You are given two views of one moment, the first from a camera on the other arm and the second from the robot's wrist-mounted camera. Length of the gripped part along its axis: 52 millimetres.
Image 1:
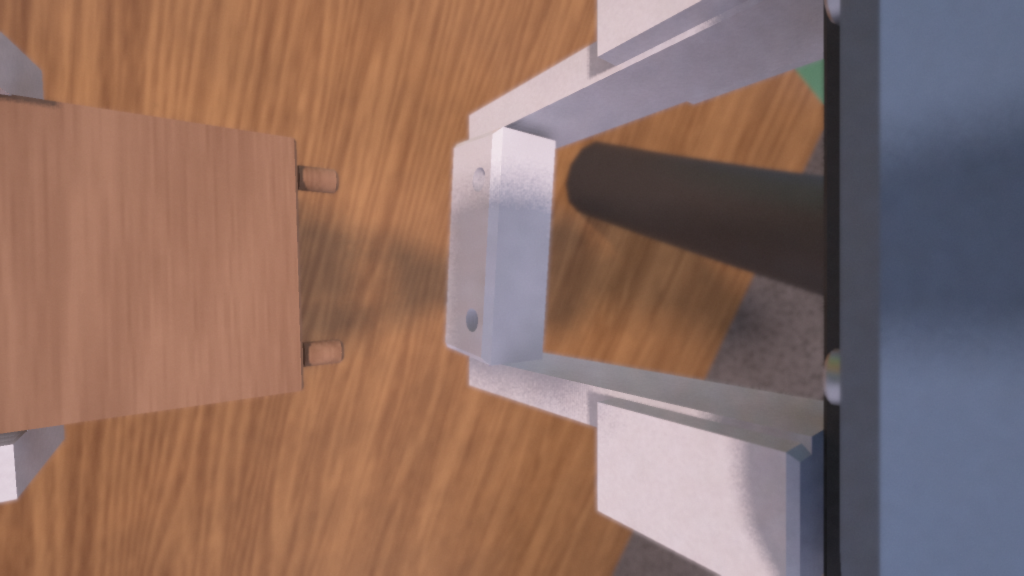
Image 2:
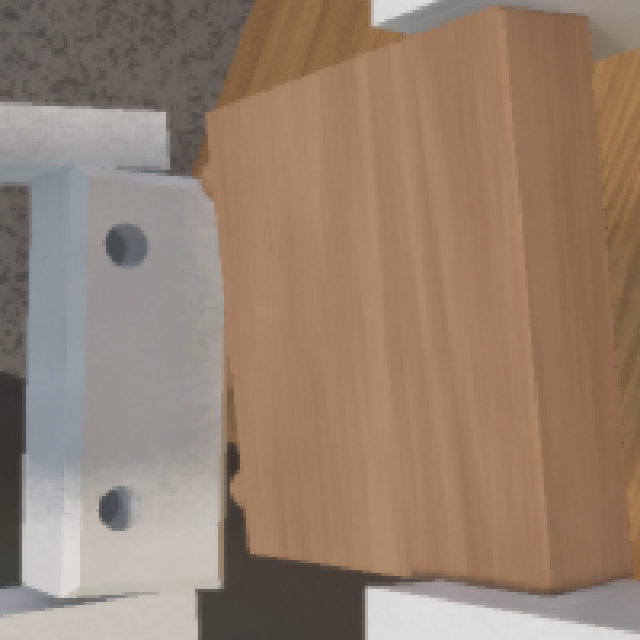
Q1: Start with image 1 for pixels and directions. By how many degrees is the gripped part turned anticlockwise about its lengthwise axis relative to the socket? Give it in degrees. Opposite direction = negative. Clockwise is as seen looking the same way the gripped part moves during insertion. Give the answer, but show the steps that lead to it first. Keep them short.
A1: Across its leading end, its midline runs from (336, 170) to (342, 362)
Matched to the socket, that would run from (339, 168) to (340, 360)
So it's rolled about 7° anticlockwise
Answer: 7
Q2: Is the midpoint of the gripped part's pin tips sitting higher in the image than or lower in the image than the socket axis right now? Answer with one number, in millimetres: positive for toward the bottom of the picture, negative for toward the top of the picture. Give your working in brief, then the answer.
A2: Leading end at (339, 266), socket at (475, 250)
Gap along the axis ≈ 28.4 mm
Pushed straight in, it lands at (473, 270)
Its miss has a component of 19.8 px toward the bottom of the picture
Scale that way ≈ 4.54 px/mm
Offset = 19.8 / 4.54 = 4.4 mm
Answer: 4.4
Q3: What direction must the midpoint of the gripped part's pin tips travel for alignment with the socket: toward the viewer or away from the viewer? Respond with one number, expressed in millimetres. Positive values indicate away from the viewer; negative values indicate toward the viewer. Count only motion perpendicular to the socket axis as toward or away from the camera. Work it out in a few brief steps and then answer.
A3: Image 1: leading end at (339, 266), socket at (475, 250)
Image 2: leading end at (232, 335), socket at (123, 377)
Let g be the gap along the axis, d the offset away from image 1's camera, and s the offset downward in image 1
s ≈ 4.4 mm
In image 1 it looks 24.5 mm out along the axis: 0.86 g + 0.51 d - 0.01 s = 24.5
In image 2 it looks 10.4 mm out along the axis: 0.36 g + 0.93 d = 10.4
Solving: g = 28.4 mm, d = 0.2 mm
Answer: -0.2
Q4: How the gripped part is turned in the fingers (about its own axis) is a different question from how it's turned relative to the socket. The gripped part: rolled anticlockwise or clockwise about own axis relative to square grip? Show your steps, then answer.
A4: Across its leading end, its midline runs from (336, 170) to (342, 362)
Square in the fingers, that would run from (339, 168) to (340, 360)
So it's rolled about 7° anticlockwise
Answer: anticlockwise
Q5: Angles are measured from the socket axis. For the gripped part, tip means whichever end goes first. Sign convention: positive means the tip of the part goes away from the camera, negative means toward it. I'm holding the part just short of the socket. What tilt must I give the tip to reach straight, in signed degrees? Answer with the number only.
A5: 2
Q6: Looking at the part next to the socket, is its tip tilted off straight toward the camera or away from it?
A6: Its tip is tilted off toward the camera.
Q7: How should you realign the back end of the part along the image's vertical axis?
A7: Tilt it up
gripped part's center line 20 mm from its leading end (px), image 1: (205, 265)
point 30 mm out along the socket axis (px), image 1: (331, 241)
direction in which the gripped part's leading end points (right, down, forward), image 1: [0.83, -0.02, 0.56]
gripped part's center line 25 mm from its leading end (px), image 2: (366, 322)
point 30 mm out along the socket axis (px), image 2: (235, 379)
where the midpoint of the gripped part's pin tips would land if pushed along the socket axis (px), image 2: (127, 340)
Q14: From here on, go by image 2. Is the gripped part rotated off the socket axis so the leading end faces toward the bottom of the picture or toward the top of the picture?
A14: down
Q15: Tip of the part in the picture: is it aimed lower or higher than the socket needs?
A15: lower
